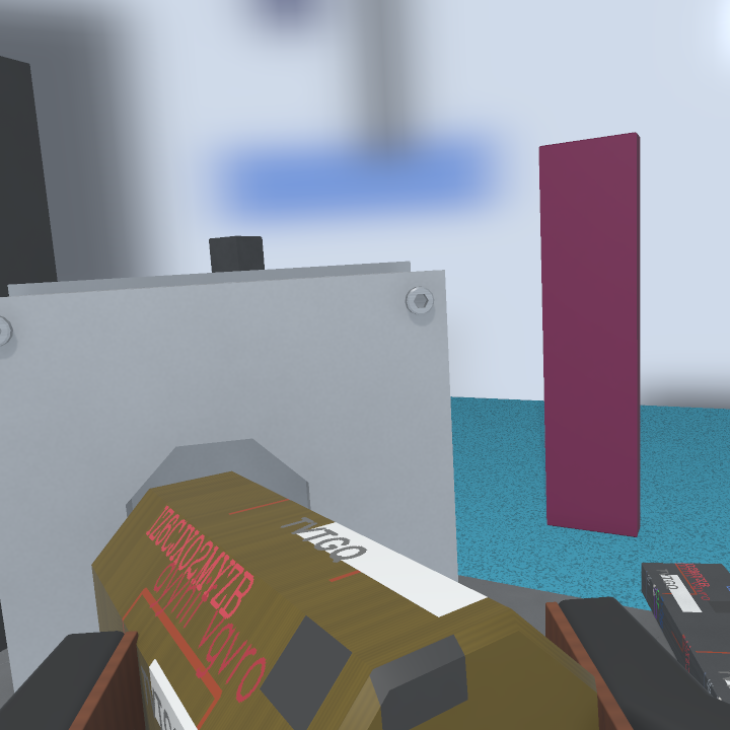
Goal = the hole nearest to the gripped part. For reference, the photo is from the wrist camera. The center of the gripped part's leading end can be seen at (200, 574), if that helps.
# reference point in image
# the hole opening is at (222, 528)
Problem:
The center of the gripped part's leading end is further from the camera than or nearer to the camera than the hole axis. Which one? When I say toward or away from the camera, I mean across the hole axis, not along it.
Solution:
further
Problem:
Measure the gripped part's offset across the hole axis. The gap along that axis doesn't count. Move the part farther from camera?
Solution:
No
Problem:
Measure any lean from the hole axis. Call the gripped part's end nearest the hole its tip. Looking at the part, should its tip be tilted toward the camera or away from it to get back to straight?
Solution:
toward
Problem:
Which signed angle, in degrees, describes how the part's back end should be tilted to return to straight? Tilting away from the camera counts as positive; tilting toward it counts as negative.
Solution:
+7.2°
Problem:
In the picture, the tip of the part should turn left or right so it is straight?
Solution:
right
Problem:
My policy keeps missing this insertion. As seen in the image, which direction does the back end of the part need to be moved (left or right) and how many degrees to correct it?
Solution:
Left, 20.0 degrees
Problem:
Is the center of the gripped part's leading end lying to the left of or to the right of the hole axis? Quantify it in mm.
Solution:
3.2 mm left
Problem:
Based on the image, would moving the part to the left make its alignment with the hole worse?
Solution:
Yes
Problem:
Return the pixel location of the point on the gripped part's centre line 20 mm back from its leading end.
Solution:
(244, 618)
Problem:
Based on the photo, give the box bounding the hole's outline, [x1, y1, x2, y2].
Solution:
[127, 439, 313, 615]
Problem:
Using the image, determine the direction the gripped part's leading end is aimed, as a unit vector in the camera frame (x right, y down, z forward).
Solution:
[-0.53, -0.03, 0.85]
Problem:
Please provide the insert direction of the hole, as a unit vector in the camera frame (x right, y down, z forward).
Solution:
[-0.20, -0.13, 0.97]
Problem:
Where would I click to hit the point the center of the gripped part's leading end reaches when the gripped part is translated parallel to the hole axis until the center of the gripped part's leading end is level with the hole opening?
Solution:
(204, 542)
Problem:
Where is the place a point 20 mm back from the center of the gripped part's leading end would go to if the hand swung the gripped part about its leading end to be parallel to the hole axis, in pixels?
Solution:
(192, 639)
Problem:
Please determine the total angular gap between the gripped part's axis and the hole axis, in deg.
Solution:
21.2
